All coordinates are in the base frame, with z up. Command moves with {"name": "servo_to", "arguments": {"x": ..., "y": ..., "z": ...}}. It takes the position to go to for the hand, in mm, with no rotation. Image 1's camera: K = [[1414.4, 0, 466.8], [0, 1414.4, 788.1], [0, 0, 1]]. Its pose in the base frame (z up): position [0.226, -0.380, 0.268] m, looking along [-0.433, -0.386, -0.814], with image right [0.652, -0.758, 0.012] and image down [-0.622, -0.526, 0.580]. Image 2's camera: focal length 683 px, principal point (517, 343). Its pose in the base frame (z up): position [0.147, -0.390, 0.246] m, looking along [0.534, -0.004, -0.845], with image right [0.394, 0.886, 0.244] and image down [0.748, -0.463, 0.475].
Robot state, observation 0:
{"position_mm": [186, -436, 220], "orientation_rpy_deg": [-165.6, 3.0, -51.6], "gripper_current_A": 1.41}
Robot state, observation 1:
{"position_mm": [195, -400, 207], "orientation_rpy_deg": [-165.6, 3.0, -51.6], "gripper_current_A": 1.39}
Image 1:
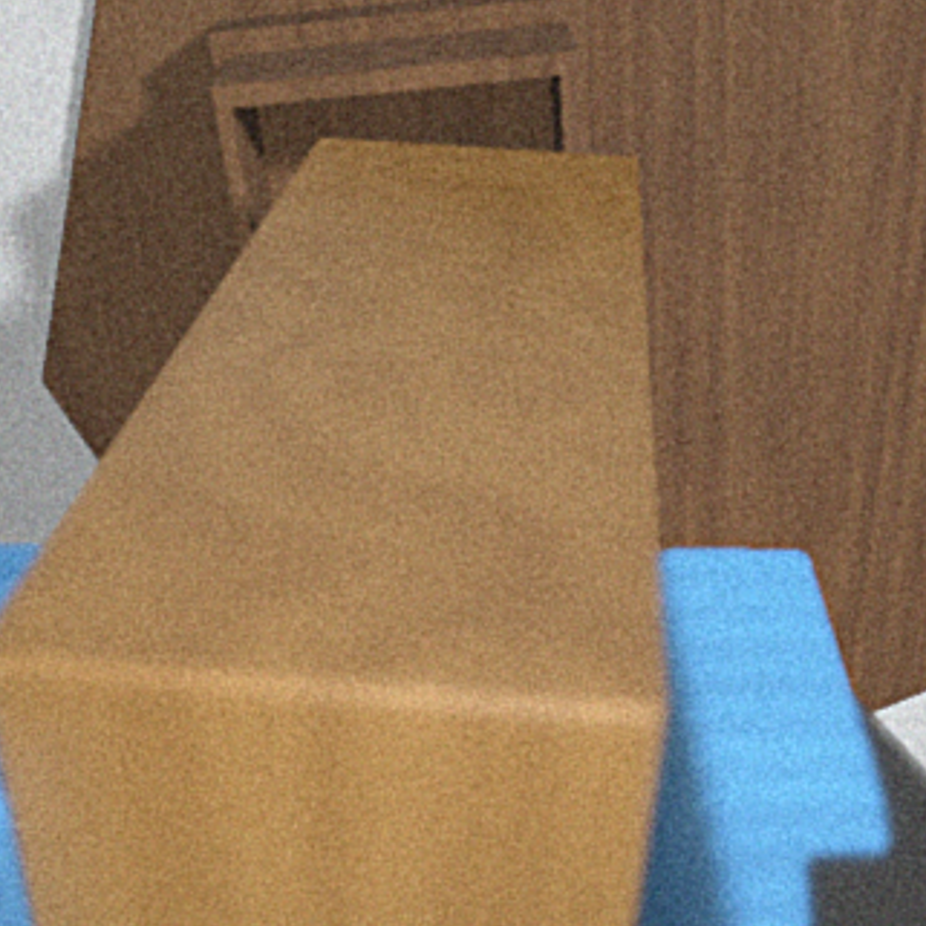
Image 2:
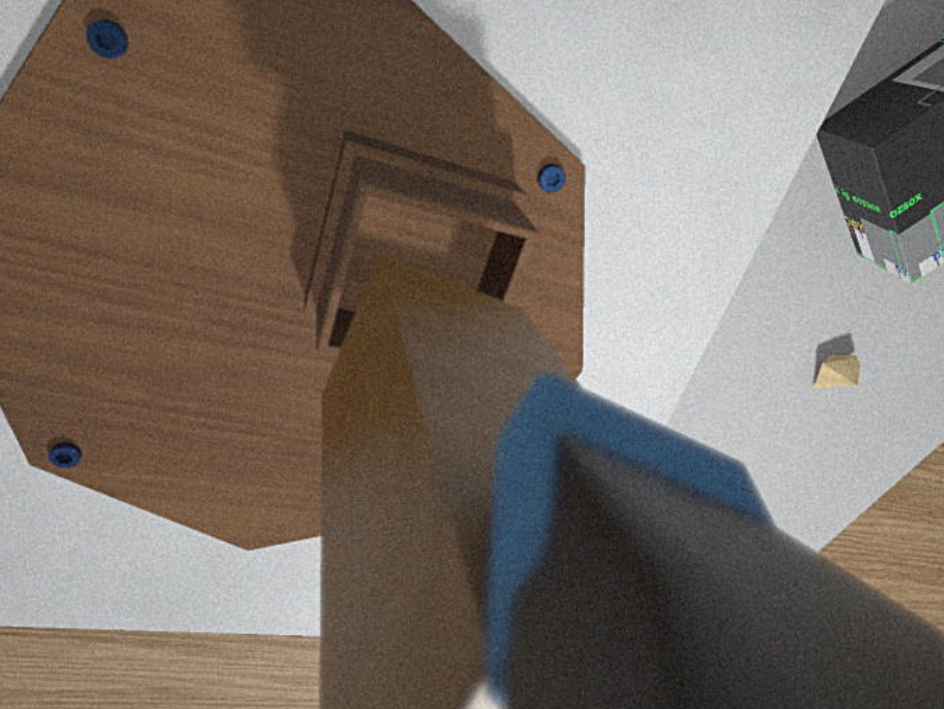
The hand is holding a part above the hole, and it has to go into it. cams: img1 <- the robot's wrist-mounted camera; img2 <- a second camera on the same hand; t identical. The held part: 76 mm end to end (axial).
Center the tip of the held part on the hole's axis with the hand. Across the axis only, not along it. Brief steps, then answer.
Now at [195, -400, 207]
Move by [-3, 4, 0]
x: 195 - 3 = 192
y: -400 + 4 = -396
z: 207 + 0 = 207
=> {"name": "servo_to", "arguments": {"x": 192, "y": -396, "z": 207}}
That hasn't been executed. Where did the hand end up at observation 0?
[186, -436, 220]
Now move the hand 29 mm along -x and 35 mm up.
{"name": "servo_to", "arguments": {"x": 166, "y": -400, "z": 242}}
